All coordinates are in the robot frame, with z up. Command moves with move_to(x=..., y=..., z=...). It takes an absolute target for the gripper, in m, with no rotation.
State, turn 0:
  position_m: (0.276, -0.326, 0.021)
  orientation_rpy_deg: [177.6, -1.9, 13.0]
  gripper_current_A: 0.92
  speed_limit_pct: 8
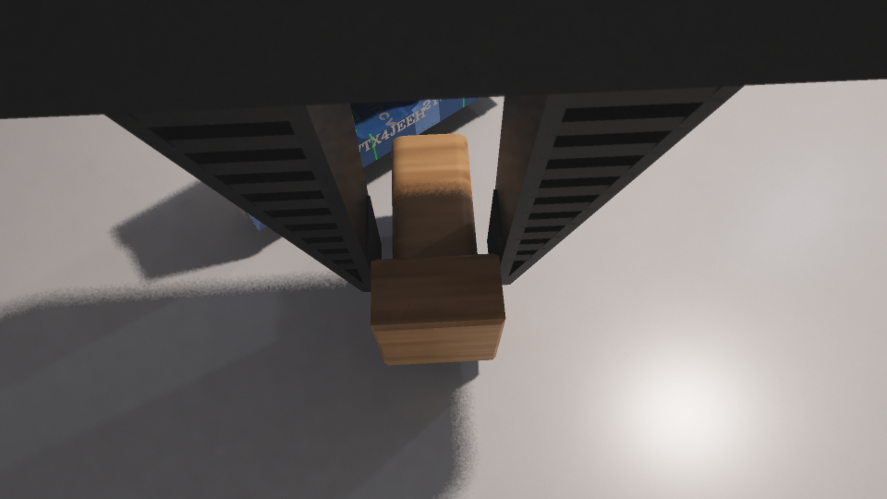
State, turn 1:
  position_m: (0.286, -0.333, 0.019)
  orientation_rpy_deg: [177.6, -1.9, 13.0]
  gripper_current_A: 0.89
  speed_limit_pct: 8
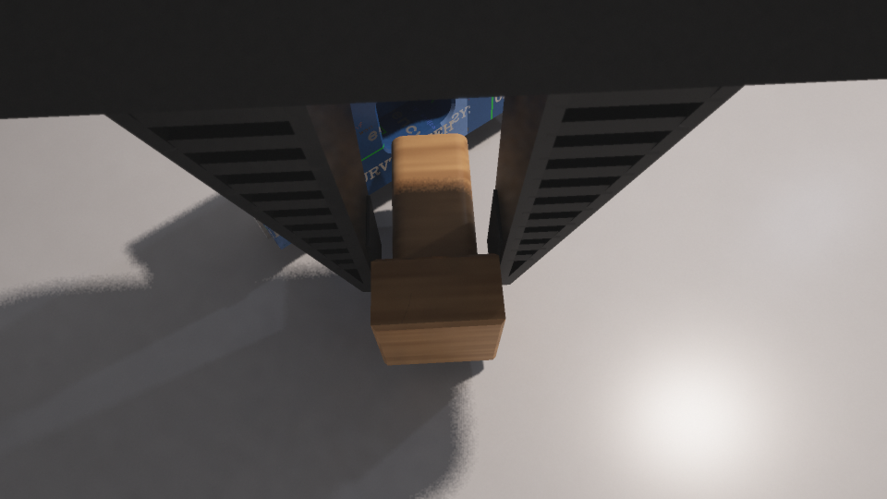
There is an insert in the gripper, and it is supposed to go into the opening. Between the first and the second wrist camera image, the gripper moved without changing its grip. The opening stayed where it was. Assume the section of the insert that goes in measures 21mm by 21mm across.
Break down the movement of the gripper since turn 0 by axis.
(0.010, -0.007, -0.002)
